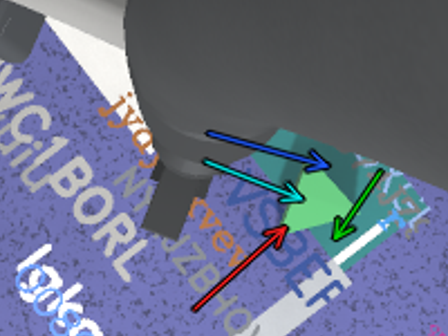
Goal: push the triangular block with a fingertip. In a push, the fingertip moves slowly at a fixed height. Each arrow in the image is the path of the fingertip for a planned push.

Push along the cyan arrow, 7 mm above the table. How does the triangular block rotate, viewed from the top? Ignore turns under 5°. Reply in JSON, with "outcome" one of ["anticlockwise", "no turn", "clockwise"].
{"outcome": "no turn"}
